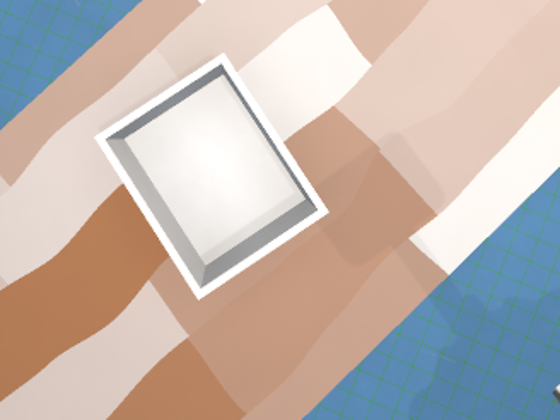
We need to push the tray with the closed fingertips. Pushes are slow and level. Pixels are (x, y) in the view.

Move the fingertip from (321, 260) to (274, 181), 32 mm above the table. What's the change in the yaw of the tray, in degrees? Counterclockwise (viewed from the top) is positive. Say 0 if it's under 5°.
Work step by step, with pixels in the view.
In the view, it goes mostly up.
The center of mass is at (213, 170).
The push's line passes right of the center of mass.
Pushing up, right of the center of mass, turns it counterclockwise.
Answer: 16
